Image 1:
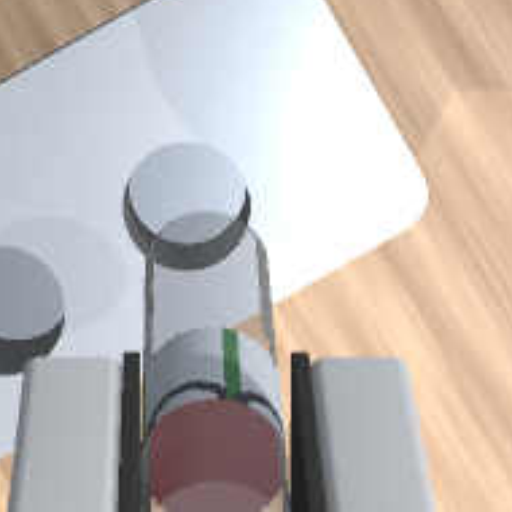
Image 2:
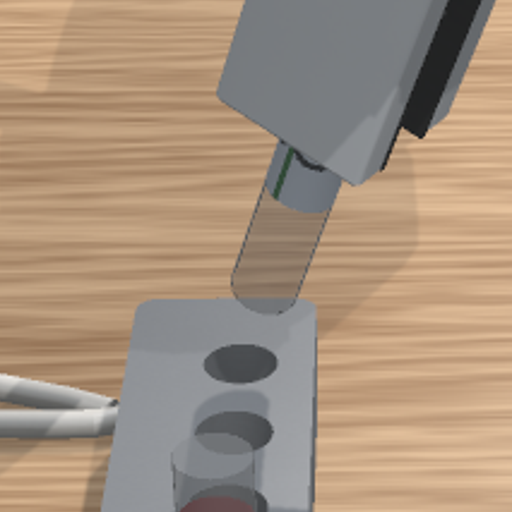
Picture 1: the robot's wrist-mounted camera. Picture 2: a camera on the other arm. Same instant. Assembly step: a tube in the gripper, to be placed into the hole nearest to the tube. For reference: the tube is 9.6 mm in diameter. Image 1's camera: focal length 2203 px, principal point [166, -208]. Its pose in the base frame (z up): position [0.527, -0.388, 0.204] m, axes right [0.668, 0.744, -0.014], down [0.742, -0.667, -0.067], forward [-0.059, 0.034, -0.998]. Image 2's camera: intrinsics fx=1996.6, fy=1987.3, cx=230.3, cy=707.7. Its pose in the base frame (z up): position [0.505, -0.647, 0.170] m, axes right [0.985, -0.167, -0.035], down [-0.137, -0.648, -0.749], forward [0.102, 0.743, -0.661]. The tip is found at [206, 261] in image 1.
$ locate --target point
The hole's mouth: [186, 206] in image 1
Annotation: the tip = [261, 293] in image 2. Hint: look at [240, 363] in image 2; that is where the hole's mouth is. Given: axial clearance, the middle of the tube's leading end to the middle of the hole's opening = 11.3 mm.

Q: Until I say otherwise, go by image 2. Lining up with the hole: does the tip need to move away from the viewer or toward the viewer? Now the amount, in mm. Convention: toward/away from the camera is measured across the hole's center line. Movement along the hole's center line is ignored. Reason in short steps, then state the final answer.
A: Tip at [261, 293], hole at [240, 363]
Gap along the axis ≈ 11.3 mm
Pushed straight in, it lands at [263, 363]
Its miss has a component of 0.8 px toward the viewer
Scale that way ≈ 3.71 px/mm
Offset = 0.8 / 3.71 = 0.2 mm
Answer: Away, 0.2 mm
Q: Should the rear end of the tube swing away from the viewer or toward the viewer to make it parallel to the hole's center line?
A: Away
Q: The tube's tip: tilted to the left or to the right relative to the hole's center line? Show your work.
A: Tip at [261, 293]
20 mm back along its center line: [303, 179]
If it were straight, that would be at [257, 160]
The difference has a component of 45.0 px to the right
At about 7.59 px/mm, that's 45.0 / 7.59 = 5.9 mm
Its rear end leans asin(5.9 / 20) = 17° that way, so its tip points to the left
Answer: Left
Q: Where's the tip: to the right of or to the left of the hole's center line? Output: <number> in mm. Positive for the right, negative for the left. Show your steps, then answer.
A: Tip at [261, 293], hole at [240, 363]
Gap along the axis ≈ 11.3 mm
Pushed straight in, it lands at [263, 363]
Its miss has a component of 23.1 px to the right
Scale that way ≈ 7.01 px/mm
Offset = 23.1 / 7.01 = 3.3 mm
Answer: +3.3
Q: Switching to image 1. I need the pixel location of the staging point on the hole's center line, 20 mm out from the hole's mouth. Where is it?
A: [185, 238]
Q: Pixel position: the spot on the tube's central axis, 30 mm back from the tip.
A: [214, 484]
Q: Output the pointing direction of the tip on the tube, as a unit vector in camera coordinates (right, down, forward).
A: [0.00, -0.28, 0.96]
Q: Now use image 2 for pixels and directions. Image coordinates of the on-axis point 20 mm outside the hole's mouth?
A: [235, 237]
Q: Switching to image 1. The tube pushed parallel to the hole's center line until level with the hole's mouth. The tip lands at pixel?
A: [205, 241]
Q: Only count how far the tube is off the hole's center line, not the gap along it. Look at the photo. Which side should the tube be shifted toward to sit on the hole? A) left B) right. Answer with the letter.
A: A
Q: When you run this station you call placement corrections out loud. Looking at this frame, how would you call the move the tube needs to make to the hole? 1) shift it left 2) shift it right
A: 1
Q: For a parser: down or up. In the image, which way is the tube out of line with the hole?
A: down
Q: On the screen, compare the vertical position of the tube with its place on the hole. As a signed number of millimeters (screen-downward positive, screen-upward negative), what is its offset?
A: +2.9 mm
